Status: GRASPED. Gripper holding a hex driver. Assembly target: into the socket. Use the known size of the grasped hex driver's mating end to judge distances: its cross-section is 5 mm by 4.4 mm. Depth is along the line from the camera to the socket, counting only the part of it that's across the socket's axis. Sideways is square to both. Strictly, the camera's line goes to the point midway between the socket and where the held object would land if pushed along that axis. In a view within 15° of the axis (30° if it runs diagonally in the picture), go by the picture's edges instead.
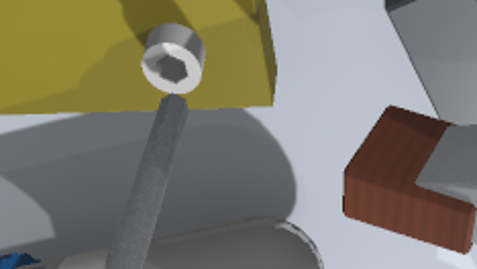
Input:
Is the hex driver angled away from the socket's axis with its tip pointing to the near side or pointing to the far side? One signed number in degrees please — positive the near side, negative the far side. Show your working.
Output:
If it were straight, the hex driver would be seen about 38° from end-on
It's seen about 35° from end-on
Its back end leans 38 - 35 = 3° to the near side, so its tip points to the far side
Answer: -3
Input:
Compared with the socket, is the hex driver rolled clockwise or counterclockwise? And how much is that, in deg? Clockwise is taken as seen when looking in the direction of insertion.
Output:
1 degree clockwise
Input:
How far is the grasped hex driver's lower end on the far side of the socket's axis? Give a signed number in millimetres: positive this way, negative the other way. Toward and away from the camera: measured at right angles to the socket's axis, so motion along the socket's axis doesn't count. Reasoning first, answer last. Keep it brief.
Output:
Tip at (175, 104), socket at (171, 69)
Gap along the axis ≈ 4.4 mm
Pushed straight in, it lands at (178, 89)
Its miss has a component of 17.2 px to the far side
Scale that way ≈ 4.62 px/mm
Offset = 17.2 / 4.62 = 3.7 mm
Answer: 3.7
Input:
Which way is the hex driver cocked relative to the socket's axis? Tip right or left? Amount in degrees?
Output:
3 degrees right
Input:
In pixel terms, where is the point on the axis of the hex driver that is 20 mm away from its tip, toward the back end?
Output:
(154, 171)
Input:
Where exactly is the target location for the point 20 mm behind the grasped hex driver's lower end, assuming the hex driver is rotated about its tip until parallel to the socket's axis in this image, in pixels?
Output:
(158, 178)
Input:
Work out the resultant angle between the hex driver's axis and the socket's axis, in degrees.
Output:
4
